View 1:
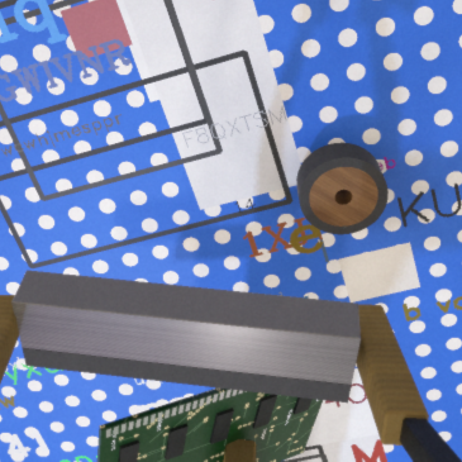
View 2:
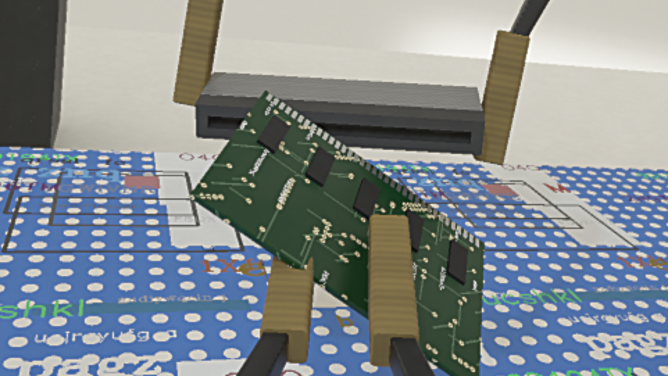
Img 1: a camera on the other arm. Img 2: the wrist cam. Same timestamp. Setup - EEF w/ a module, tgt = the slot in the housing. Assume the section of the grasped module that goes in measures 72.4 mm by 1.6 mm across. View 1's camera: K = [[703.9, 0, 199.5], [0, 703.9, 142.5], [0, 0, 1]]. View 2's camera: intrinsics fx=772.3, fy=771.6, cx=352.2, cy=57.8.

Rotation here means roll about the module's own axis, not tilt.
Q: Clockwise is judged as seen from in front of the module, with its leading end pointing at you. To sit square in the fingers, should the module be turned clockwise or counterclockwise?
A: clockwise

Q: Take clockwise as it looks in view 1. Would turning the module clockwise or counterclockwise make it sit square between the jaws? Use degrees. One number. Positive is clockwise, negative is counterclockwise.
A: 32.0

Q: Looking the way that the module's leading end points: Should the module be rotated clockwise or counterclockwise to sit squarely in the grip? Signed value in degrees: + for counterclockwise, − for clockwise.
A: 32.0

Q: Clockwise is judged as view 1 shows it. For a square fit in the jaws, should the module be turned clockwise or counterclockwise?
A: clockwise
